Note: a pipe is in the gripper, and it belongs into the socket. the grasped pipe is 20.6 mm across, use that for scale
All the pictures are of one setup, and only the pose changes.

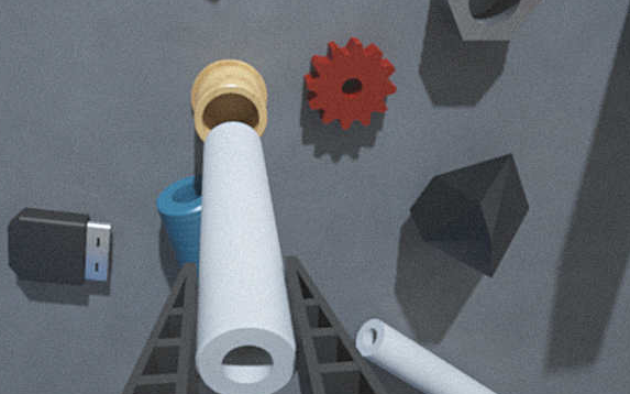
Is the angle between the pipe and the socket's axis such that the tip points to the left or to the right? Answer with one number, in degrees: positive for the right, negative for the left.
0.0
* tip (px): (232, 148)

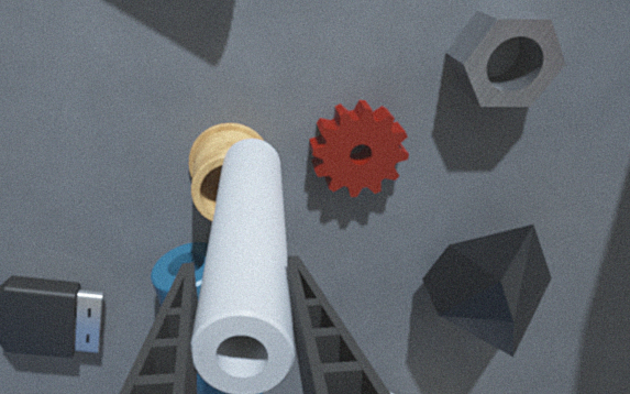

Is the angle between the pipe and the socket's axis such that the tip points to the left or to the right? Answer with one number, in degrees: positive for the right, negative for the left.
4.2
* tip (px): (251, 165)

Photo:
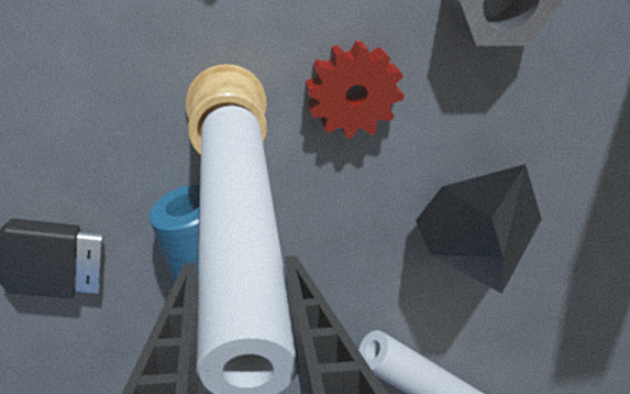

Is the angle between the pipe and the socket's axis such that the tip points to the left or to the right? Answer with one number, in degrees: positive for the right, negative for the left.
-0.2
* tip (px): (231, 132)

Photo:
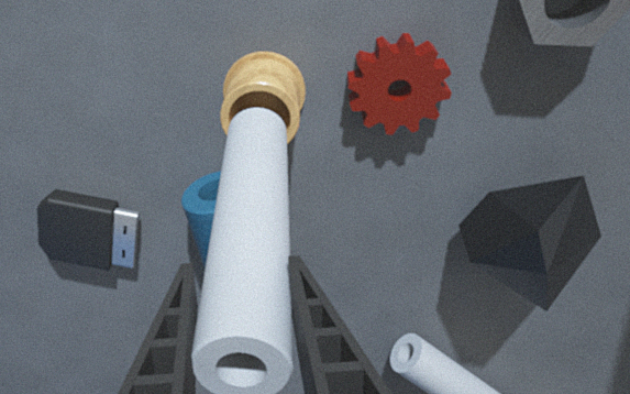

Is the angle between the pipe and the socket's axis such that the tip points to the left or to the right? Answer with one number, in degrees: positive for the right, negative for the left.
-2.6
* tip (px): (257, 134)

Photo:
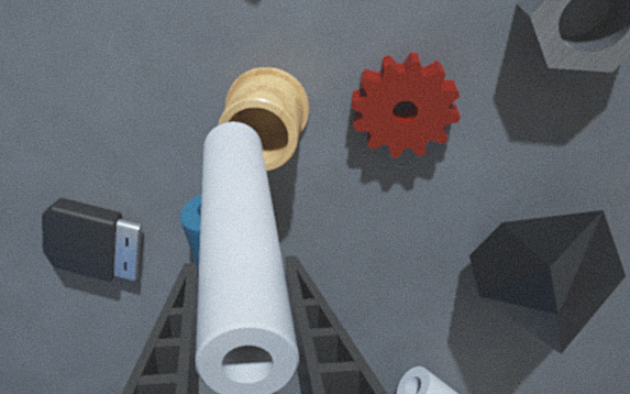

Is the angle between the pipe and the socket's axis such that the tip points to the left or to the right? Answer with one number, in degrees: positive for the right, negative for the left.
-11.8
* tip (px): (232, 148)

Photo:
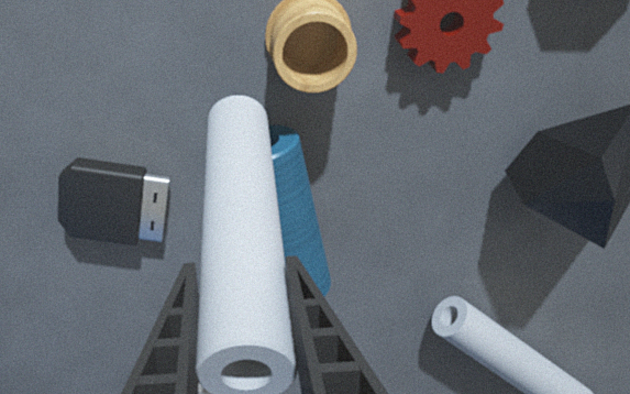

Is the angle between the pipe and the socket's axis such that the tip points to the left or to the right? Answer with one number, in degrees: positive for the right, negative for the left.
-0.7
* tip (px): (237, 121)

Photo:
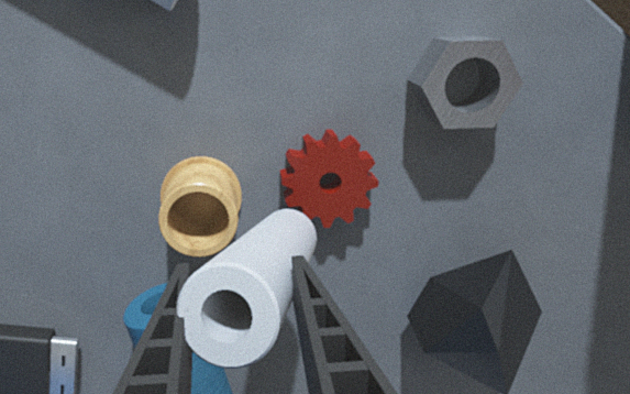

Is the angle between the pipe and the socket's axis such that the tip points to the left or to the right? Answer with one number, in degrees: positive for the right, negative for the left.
12.3
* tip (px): (287, 237)
